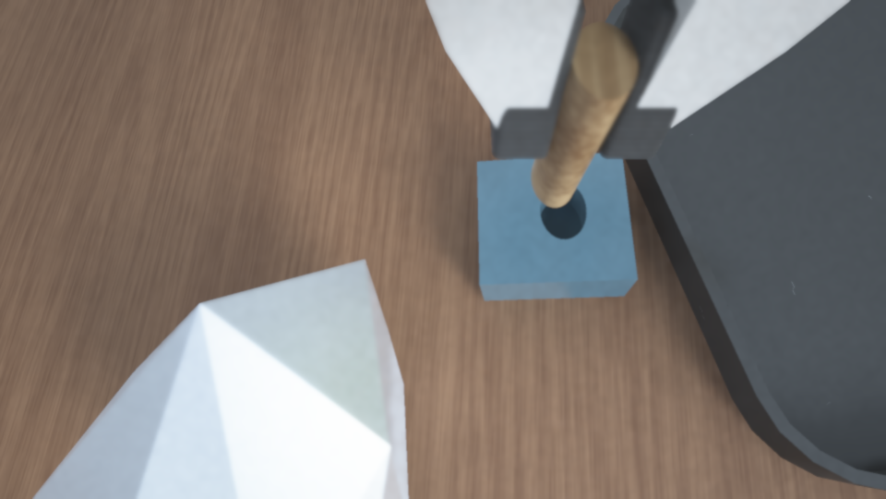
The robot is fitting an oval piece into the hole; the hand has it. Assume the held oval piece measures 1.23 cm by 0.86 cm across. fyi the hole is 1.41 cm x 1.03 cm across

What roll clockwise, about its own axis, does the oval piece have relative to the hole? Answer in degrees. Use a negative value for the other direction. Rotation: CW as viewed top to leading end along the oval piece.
0
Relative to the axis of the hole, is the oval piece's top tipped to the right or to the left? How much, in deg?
right, 8 degrees
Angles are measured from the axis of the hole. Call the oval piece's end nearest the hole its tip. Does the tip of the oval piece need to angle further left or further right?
Further right
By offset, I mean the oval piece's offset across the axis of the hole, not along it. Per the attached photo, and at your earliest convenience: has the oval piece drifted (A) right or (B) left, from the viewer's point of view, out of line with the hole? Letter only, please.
B
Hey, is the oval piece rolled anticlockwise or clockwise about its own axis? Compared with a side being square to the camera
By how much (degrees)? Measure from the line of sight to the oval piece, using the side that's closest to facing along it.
anticlockwise, 25 degrees
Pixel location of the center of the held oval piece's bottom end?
(552, 178)
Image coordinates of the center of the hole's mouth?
(563, 210)
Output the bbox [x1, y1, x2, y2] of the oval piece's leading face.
[531, 151, 574, 207]
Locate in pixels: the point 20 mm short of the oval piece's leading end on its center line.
(578, 120)
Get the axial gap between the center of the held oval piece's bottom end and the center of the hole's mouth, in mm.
15.9 mm
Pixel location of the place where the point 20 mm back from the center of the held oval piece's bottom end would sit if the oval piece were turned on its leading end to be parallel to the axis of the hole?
(560, 120)
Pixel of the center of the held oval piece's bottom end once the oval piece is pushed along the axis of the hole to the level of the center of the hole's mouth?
(548, 210)
